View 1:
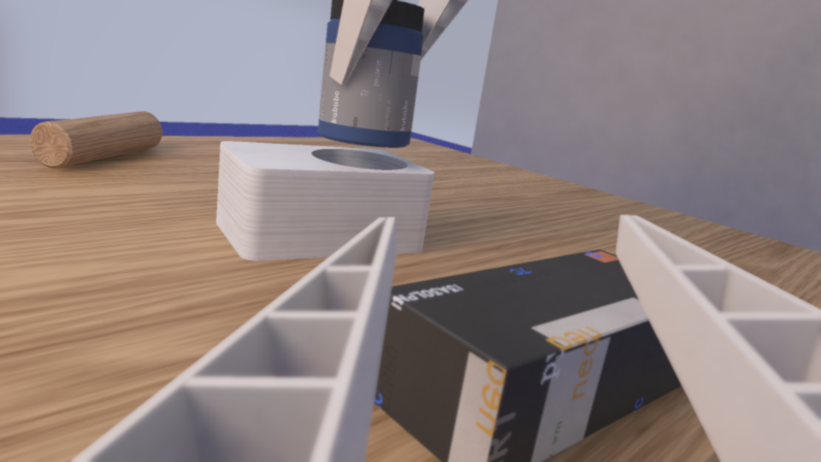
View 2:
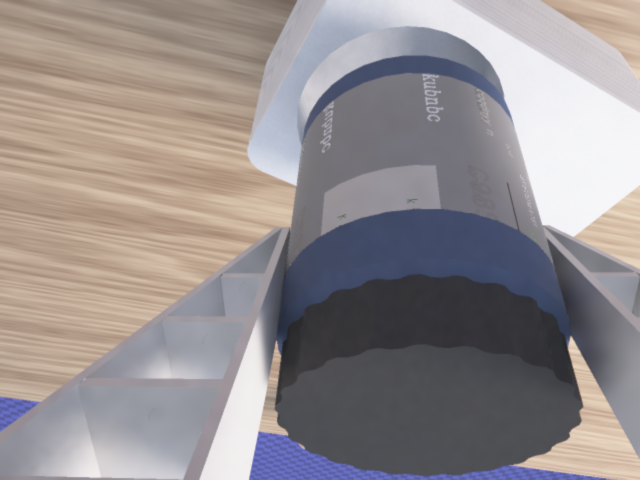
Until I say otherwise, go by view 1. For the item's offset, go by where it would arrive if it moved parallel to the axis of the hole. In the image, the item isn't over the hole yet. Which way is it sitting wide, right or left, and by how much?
Right, 0.9 mm
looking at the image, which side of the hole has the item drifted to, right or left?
right
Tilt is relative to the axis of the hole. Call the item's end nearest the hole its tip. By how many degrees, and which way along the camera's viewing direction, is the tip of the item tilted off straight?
2° toward the camera
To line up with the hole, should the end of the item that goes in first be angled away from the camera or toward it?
away
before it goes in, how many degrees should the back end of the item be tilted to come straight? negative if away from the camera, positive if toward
+2°
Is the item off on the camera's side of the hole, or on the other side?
the camera's side
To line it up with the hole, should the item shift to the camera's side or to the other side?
the other side
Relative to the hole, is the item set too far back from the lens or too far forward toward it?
Too far forward toward the lens, 1.6 mm.
